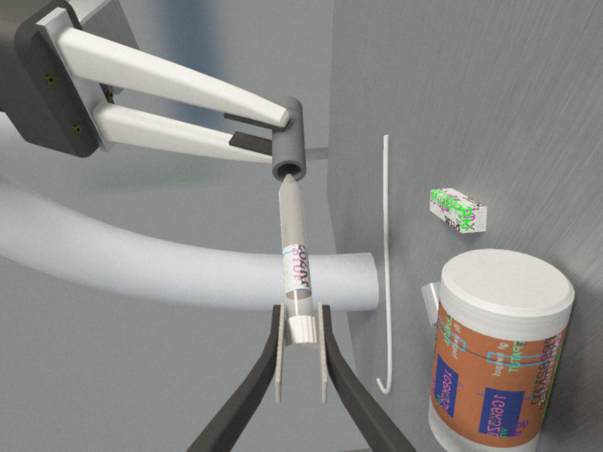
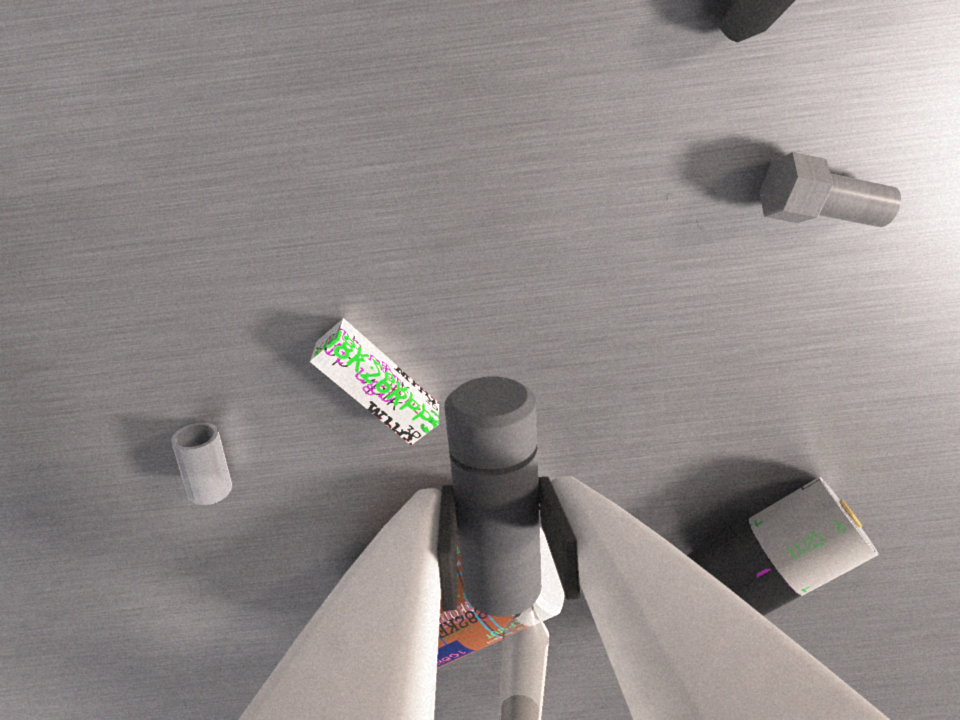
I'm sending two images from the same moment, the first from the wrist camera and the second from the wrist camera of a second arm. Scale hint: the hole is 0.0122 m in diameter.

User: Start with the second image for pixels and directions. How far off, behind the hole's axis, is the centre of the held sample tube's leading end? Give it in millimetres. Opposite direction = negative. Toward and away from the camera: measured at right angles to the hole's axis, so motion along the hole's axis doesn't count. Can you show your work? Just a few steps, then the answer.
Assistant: The second image: tip at (527, 607), hole at (502, 586)
The first image: tip at (289, 175), hole at (289, 172)
Let g be the gap along the axis, d the offset away from the second image's camera, and s the offset to the right in the second image
s ≈ 5.2 mm
In the second image it looks 4.8 mm out along the axis: 0.68 g - 0.73 d + 0.02 s = 4.8
In the first image it looks -0.1 mm across the axis (right is positive): 1.0 d - 0.06 s = -0.1
Solving: g = 7.1 mm, d = 0.2 mm
Answer: 0.2
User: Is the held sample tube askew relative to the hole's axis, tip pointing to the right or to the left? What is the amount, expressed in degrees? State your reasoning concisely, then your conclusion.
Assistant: Tip at (527, 607)
30 mm back along its center line: (521, 690)
If it were straight, that would be at (531, 694)
The difference has a component of 9.8 px to the left
At about 4.1 px/mm, that's 9.8 / 4.1 = 2.4 mm
Its tail end leans asin(2.4 / 30) = 5° that way, so its tip points to the right
Answer: right, 5 degrees
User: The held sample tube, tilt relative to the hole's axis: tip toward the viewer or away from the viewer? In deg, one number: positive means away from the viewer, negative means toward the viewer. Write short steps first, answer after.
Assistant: Tip at (527, 607)
30 mm back along its center line: (521, 690)
If it were straight, that would be at (531, 694)
The difference has a component of 3.9 px away from the viewer
At about 3.73 px/mm, that's 3.9 / 3.73 = 1.0 mm
Its tail end leans asin(1.0 / 30) = 2° that way, so its tip points toward the viewer
Answer: -2
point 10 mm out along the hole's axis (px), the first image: (289, 187)
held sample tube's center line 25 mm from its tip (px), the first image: (292, 220)
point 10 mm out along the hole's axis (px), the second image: (505, 618)
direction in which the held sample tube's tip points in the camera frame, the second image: [0.01, -0.86, -0.51]
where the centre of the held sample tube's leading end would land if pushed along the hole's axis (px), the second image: (526, 584)
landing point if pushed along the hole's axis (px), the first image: (288, 164)
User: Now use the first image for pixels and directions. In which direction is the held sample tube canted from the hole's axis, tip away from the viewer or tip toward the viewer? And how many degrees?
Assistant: toward, 4 degrees
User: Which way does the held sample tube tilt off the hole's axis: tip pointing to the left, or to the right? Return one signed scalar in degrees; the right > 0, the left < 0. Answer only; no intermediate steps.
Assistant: -2
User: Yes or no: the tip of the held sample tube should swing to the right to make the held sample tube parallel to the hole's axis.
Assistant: yes
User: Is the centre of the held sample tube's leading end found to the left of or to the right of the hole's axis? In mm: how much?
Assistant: left, 0.1 mm
